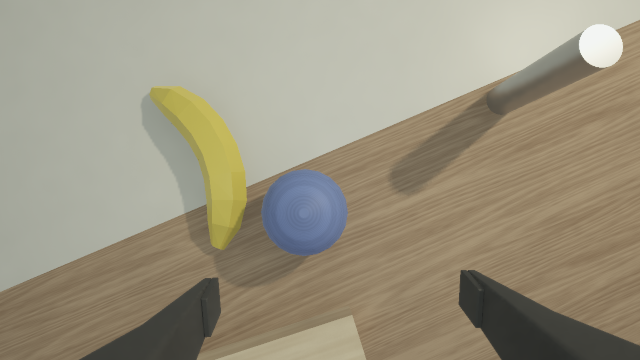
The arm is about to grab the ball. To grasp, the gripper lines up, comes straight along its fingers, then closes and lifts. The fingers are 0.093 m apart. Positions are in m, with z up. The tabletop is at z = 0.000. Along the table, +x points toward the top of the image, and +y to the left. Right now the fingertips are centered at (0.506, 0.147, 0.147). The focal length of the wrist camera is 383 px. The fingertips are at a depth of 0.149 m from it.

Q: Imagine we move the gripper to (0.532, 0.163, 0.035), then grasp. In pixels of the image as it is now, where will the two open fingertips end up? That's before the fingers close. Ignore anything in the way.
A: (236, 217) and (372, 213)

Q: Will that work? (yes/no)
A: yes
